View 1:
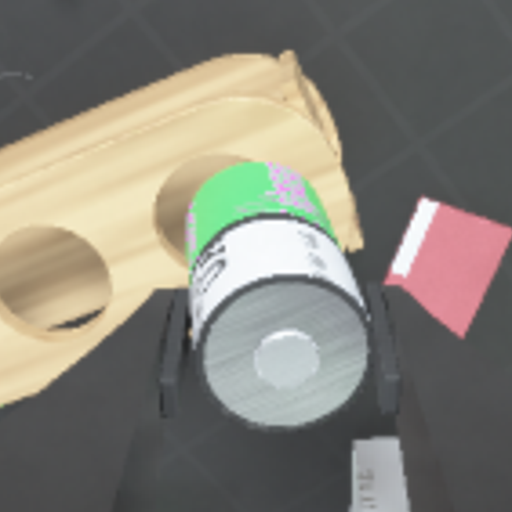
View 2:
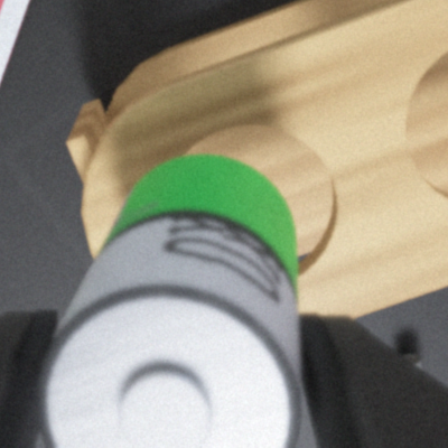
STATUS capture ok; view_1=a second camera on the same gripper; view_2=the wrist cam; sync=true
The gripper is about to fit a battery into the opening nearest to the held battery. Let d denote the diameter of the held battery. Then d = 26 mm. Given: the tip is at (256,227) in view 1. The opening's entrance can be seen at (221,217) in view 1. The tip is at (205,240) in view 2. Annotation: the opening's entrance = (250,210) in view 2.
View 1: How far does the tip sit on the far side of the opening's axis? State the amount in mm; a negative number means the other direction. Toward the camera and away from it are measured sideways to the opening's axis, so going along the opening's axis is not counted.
-2.4
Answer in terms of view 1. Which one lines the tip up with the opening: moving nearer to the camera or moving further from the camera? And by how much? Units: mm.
Further, 2.4 mm
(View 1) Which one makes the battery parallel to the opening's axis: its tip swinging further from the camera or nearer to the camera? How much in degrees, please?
Nearer, 1°
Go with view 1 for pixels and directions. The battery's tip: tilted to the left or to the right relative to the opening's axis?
Left
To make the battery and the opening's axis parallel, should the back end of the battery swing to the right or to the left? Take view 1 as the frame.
Left
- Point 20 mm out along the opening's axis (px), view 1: (216,259)
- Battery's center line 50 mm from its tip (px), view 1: (286,357)
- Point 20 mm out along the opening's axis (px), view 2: (259,255)
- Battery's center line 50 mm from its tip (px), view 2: (166,411)
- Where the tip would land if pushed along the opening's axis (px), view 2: (204,220)
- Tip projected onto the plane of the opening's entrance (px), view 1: (256,209)
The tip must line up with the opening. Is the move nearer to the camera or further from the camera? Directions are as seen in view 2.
Nearer
